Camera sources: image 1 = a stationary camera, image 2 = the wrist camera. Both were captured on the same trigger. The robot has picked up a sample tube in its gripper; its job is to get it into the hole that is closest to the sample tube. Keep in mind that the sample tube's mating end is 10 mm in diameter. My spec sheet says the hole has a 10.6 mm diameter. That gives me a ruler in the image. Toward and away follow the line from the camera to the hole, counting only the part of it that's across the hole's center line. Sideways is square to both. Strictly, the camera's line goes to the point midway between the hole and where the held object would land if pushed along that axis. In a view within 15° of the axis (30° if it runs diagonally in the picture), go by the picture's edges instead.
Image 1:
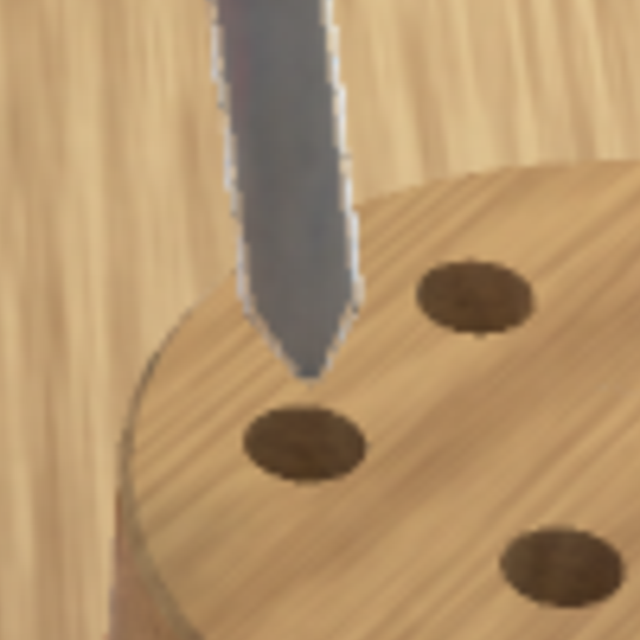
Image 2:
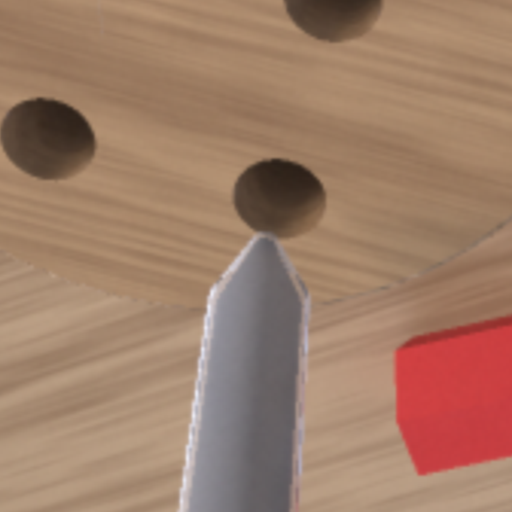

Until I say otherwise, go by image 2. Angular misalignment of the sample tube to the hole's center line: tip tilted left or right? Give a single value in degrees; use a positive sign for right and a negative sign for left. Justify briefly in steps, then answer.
Tip at (265, 240)
30 mm back along its center line: (242, 482)
If it were straight, that would be at (182, 457)
The difference has a component of 64.3 px right
At about 11.63 px/mm, that's 64.3 / 11.63 = 5.5 mm
Its tail end leans asin(5.5 / 30) = 11° that way, so its tip points left
Final answer: -11

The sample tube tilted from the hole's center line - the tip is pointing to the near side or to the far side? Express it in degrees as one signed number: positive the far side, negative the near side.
-2

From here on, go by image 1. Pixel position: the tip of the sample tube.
(310, 375)

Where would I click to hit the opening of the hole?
(304, 443)

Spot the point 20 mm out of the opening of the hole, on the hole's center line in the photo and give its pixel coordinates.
(321, 253)

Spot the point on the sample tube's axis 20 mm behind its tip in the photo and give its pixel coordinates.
(291, 201)

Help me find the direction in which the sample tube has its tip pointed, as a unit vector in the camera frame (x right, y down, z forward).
[0.11, 0.61, 0.78]

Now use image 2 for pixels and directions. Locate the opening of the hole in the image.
(279, 199)

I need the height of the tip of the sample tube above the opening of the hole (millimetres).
7.3 mm

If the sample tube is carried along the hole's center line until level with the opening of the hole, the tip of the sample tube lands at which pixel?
(280, 199)

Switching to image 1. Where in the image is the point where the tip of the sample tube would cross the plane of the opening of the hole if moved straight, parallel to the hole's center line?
(304, 444)

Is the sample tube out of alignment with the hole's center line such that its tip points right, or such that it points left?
Right
